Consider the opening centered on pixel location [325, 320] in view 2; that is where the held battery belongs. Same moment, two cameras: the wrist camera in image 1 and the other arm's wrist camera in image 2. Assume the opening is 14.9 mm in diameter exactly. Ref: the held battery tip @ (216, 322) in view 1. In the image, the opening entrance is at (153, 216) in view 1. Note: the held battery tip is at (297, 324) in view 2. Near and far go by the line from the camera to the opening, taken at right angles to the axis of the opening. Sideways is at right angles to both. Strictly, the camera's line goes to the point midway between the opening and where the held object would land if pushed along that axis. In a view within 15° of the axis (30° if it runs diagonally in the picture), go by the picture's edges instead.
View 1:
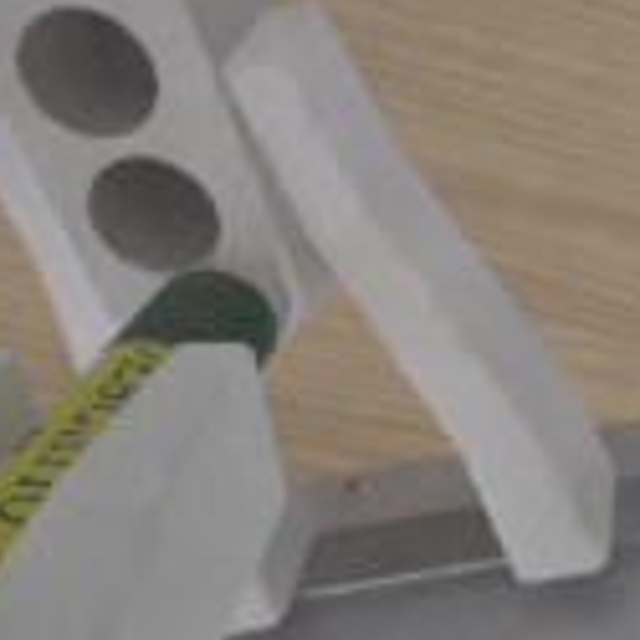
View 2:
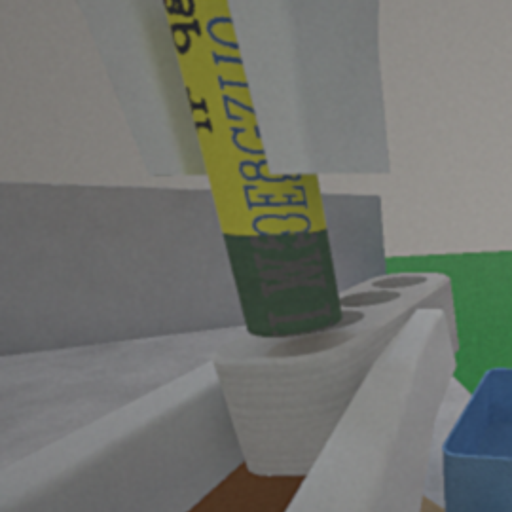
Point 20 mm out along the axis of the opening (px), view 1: (64, 292)
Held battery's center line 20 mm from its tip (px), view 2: (274, 215)
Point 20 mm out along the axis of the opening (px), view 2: (304, 228)
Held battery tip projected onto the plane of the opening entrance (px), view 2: (302, 343)
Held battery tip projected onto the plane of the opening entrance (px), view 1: (229, 307)
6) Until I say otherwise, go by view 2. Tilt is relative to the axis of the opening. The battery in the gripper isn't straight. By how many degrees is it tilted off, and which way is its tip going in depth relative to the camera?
2°, tip away from the camera
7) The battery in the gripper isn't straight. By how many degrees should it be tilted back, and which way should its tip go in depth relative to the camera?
2°, tip toward the camera
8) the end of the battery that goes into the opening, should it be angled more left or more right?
right
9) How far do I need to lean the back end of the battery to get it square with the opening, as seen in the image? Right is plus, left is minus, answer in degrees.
-2°
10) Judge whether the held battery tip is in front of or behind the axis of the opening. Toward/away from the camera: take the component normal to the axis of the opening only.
In front
